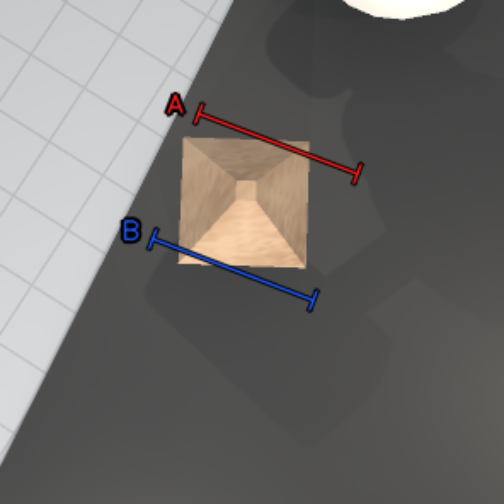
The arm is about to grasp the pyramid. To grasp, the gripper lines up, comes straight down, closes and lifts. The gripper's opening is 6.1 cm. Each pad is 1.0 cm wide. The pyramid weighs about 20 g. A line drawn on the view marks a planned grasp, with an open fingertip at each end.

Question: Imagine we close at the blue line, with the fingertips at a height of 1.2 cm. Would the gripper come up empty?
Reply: Yes.
